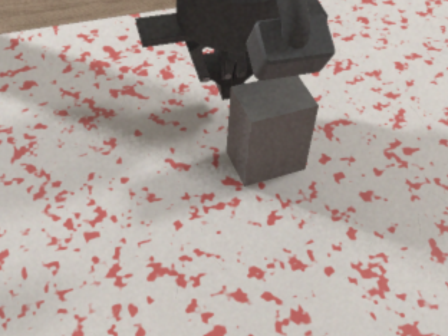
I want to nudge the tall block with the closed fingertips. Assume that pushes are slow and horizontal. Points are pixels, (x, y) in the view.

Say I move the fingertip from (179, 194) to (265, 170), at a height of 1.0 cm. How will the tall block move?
It slides, and turns counterclockwise by about 60° (seen from above).
